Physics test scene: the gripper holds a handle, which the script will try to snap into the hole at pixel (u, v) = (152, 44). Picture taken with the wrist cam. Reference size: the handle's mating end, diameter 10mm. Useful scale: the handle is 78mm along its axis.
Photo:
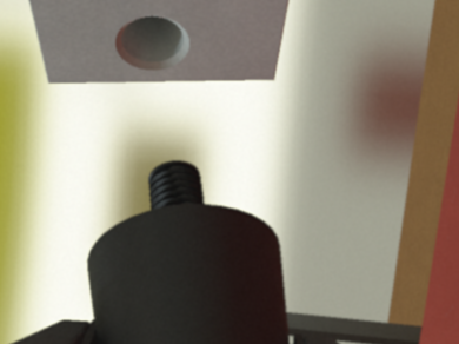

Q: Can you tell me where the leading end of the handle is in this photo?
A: (174, 176)
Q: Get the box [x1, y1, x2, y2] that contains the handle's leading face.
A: [148, 159, 199, 192]
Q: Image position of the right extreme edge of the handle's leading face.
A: (199, 174)
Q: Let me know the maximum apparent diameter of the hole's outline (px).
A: 62
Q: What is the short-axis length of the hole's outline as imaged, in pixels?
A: 45
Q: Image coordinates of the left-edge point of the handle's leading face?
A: (148, 177)
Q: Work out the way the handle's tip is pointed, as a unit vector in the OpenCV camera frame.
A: [-0.08, -0.82, 0.57]
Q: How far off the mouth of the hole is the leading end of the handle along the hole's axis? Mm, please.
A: 20.0 mm
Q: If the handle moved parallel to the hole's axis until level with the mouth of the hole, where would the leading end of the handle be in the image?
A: (172, 92)
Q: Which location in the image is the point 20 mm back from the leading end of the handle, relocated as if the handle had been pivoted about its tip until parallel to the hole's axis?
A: (176, 273)
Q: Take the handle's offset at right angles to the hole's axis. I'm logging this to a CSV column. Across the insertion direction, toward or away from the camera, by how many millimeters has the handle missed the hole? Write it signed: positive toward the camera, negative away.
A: -13.3
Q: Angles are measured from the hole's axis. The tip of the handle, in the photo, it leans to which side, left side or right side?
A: left
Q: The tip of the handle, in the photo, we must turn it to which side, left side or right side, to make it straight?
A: right
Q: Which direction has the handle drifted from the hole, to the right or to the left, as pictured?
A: It has drifted to the right.
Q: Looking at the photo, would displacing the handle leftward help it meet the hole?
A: Yes
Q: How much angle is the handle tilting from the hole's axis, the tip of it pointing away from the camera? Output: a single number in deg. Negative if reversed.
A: 5
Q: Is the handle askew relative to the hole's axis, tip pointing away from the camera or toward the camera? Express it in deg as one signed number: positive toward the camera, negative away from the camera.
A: -5
